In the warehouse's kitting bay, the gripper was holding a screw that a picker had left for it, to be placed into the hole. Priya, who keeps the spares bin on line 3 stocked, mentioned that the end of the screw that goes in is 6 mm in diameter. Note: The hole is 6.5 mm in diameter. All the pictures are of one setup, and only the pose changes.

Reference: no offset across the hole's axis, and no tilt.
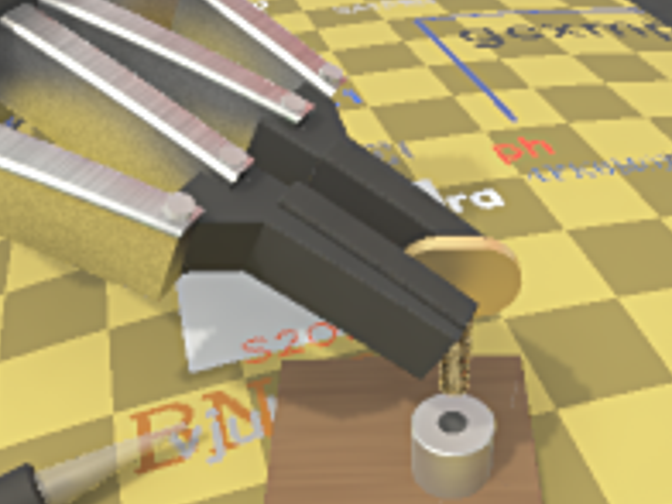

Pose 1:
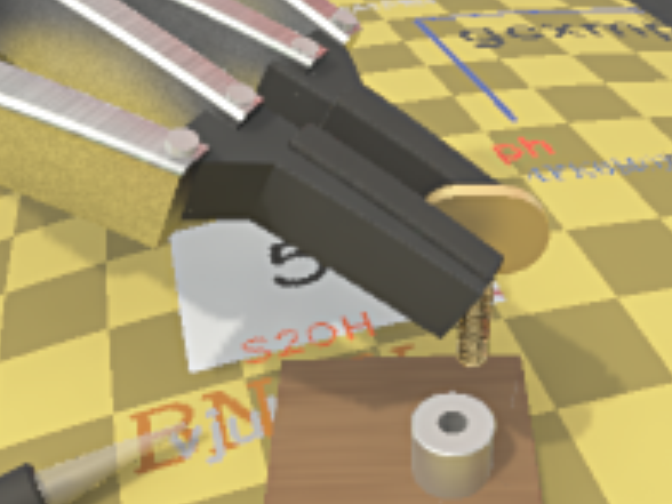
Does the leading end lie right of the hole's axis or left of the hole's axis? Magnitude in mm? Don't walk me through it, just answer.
right, 3.1 mm

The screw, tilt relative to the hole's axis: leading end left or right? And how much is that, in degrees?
left, 1 degree

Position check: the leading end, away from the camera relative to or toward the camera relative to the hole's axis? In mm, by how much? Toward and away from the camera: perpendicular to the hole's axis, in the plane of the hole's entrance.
toward, 3.5 mm

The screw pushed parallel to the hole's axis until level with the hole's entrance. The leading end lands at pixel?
(467, 435)

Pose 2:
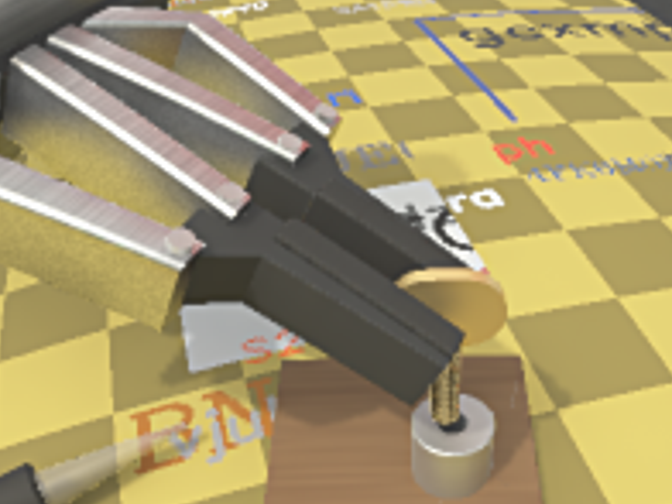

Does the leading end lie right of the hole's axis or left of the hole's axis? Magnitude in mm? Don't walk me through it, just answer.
left, 1.7 mm

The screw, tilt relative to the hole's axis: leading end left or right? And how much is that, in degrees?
0 degrees

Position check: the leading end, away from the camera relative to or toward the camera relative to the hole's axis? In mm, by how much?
away, 0.1 mm

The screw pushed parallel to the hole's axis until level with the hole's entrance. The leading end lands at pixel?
(444, 421)

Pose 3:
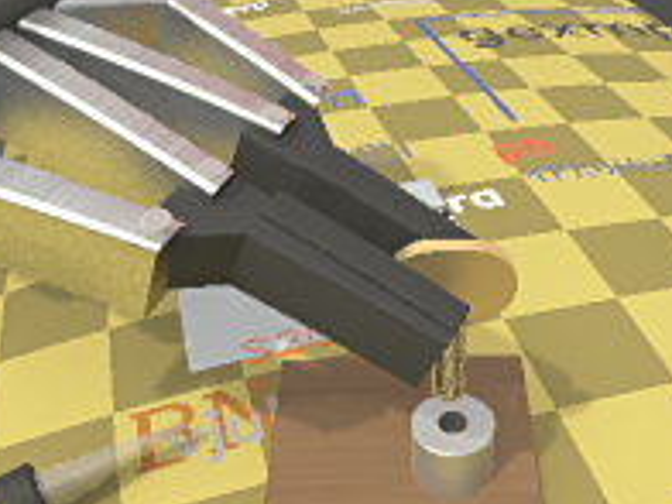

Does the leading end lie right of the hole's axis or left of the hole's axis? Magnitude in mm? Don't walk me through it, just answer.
left, 1.0 mm

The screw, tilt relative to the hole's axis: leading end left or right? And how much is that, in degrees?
0 degrees

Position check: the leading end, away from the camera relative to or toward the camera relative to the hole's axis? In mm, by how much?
toward, 3.3 mm

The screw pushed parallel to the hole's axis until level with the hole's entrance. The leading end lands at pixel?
(447, 434)

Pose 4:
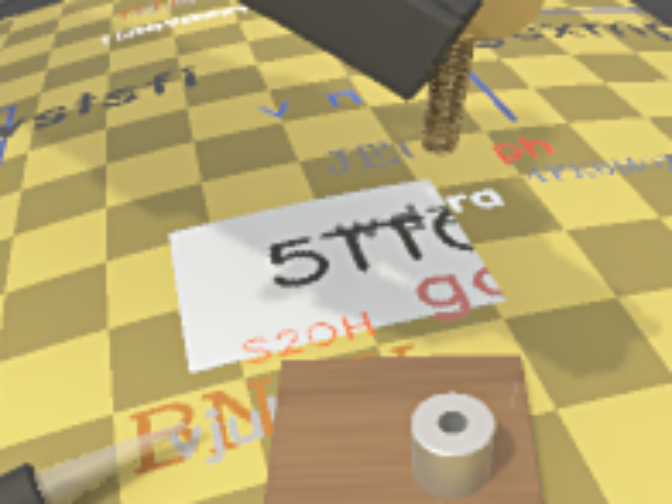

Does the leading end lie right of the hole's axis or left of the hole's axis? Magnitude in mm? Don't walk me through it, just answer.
left, 3.7 mm

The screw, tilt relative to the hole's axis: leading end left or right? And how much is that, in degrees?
left, 7 degrees

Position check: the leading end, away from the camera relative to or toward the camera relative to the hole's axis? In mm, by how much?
away, 1.3 mm

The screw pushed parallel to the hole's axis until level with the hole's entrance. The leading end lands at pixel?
(435, 417)

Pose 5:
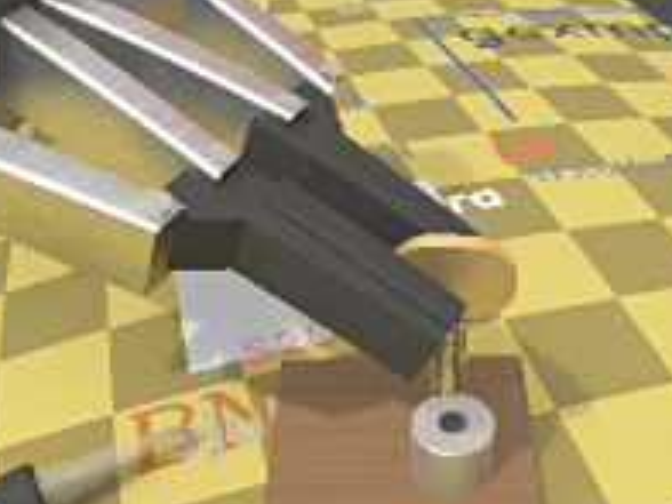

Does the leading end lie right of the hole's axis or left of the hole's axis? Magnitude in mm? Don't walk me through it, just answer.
left, 1.2 mm

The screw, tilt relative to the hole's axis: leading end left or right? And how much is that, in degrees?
left, 1 degree

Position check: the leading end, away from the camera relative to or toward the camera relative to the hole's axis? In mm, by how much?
toward, 3.0 mm

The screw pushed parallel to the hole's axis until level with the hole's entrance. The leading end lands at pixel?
(446, 432)

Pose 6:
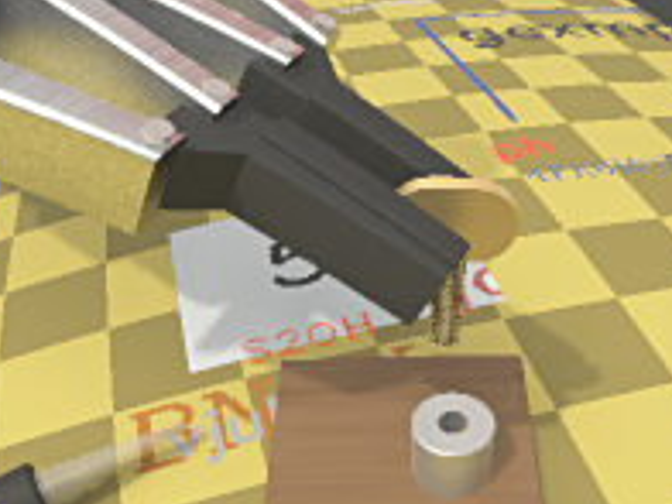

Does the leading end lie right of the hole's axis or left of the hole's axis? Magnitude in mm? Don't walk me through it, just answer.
left, 2.1 mm

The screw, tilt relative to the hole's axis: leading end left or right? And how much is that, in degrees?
left, 2 degrees

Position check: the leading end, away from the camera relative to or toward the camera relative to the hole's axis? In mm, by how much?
away, 2.2 mm

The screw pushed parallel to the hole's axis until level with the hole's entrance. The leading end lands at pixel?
(443, 414)

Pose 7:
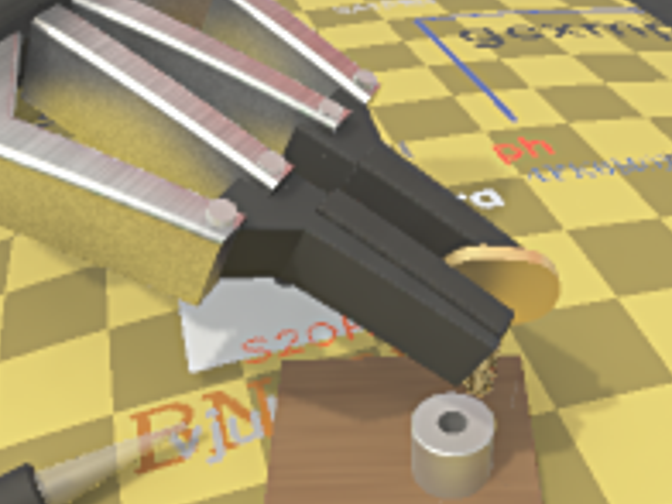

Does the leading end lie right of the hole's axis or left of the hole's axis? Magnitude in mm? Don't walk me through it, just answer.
right, 4.6 mm

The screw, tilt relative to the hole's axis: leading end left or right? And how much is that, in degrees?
left, 5 degrees

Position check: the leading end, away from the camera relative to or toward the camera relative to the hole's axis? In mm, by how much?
away, 2.3 mm

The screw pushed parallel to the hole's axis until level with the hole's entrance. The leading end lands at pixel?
(475, 415)
